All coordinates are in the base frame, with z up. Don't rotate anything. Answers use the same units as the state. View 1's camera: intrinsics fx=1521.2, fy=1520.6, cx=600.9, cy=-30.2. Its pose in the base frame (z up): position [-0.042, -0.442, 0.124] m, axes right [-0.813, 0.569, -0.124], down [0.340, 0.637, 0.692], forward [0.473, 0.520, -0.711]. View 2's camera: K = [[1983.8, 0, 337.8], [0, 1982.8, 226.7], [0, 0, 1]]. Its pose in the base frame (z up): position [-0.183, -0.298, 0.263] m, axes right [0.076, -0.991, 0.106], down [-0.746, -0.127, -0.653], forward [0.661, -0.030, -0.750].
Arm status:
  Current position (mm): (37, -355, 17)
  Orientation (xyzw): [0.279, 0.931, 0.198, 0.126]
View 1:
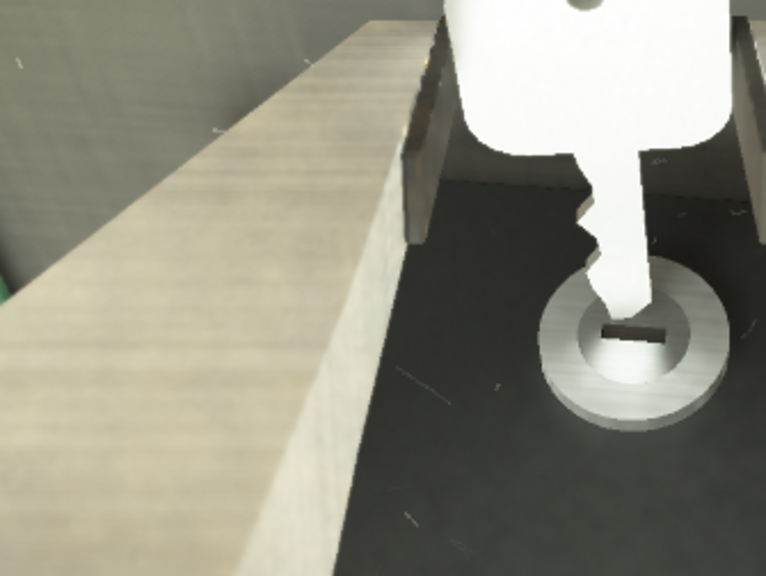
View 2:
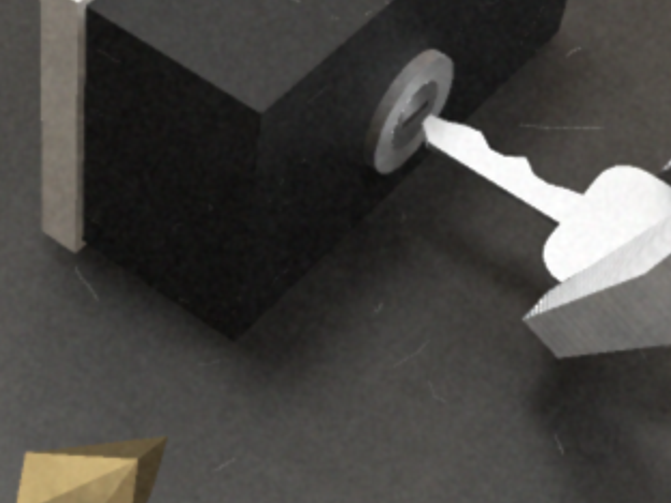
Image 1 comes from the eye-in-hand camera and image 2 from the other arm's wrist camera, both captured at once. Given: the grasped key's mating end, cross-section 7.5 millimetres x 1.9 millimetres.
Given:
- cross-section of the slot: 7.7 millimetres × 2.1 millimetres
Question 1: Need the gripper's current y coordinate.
-355 mm
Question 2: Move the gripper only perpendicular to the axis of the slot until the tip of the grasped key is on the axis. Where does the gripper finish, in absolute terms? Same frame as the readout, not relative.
(36, -354, 19)
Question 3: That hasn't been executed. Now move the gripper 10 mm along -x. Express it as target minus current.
(-10, 0, 0)
